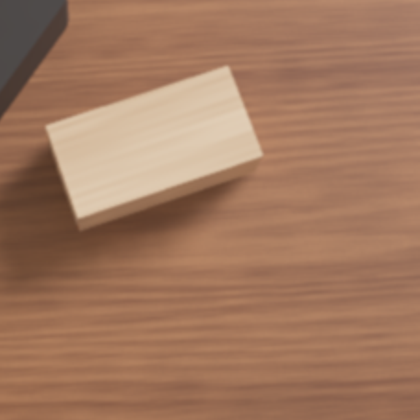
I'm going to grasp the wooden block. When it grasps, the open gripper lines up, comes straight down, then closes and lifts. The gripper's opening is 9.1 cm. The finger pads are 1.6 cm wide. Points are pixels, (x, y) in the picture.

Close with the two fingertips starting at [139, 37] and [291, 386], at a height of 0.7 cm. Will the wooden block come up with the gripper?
Yes.
